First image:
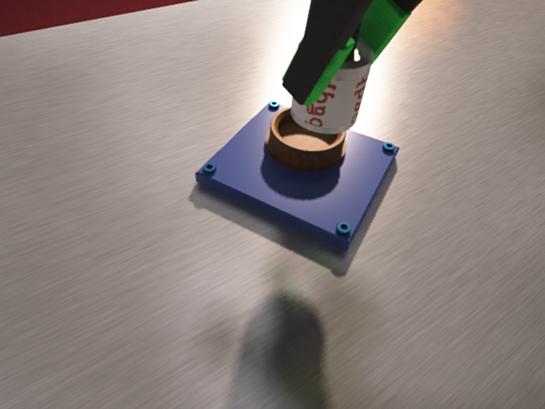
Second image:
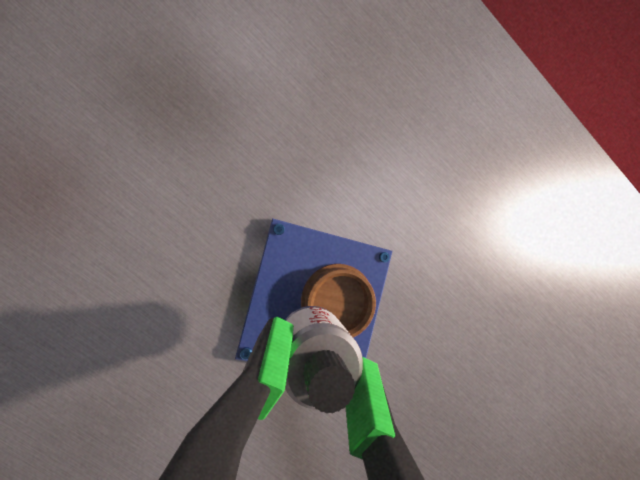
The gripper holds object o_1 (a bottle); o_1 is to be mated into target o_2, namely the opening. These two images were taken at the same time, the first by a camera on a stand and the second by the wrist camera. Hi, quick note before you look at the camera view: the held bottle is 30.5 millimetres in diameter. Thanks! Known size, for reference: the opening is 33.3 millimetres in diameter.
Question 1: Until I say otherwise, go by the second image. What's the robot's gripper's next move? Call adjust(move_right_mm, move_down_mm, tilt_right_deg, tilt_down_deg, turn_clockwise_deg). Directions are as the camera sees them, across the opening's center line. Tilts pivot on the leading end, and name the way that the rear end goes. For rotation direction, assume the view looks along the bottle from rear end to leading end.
adjust(22.5, -8.0, 0, 0, 0)
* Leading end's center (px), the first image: [323, 116]
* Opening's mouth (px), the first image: [308, 126]
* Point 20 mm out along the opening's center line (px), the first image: [313, 94]
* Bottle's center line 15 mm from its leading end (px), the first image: [328, 87]
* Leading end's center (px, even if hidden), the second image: [310, 336]
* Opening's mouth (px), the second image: [342, 305]
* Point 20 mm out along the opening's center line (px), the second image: [352, 315]
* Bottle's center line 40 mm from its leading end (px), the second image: [328, 380]
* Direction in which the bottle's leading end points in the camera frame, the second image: [-0.20, -0.01, 0.98]
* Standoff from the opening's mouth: 23 mm
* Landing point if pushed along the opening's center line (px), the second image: [303, 321]
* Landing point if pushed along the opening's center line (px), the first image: [315, 155]
